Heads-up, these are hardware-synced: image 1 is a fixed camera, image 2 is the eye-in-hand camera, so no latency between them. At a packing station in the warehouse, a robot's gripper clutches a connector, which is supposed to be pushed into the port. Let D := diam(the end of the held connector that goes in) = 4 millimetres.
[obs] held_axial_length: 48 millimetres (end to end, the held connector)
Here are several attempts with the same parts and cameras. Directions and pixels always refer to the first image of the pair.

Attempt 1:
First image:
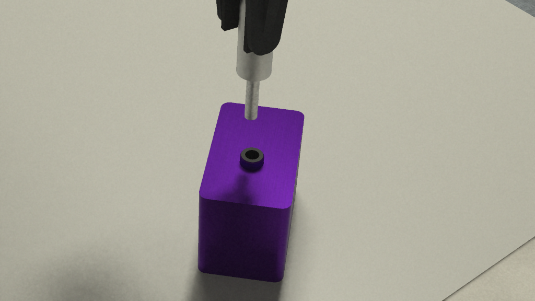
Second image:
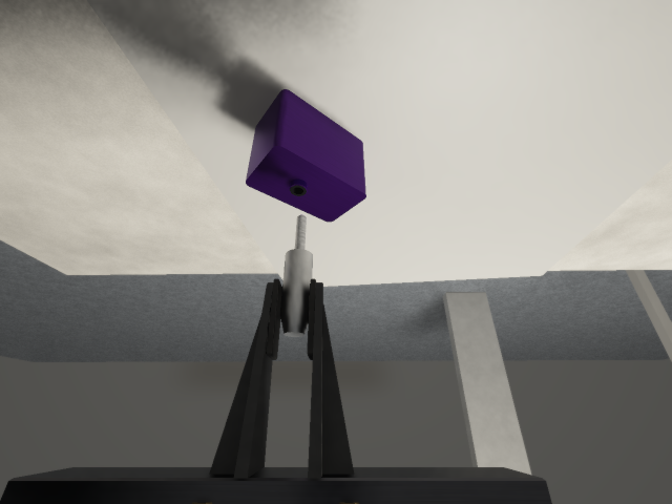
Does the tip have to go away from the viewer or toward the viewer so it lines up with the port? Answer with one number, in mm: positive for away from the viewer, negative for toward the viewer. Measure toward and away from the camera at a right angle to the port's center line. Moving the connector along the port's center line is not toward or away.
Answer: -2.0
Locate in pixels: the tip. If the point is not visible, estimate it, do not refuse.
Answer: [250, 117]

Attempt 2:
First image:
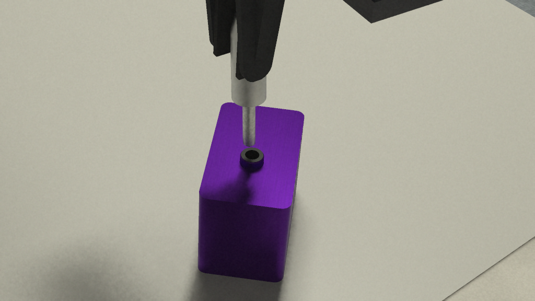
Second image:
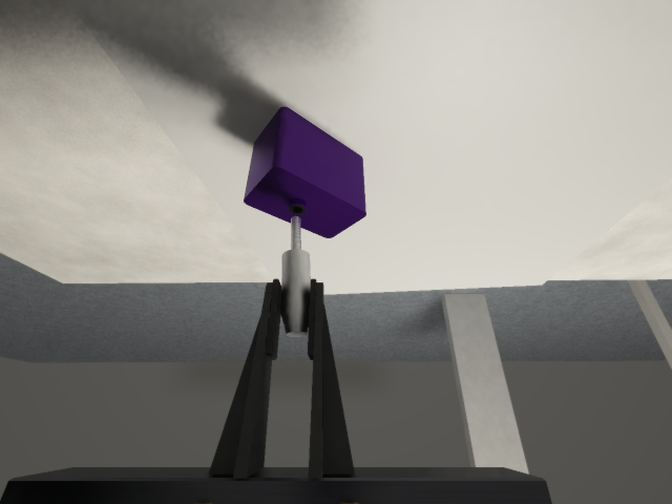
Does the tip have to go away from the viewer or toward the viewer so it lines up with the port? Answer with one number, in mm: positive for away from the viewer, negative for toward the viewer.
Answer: 0.9
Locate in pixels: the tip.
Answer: [249, 143]
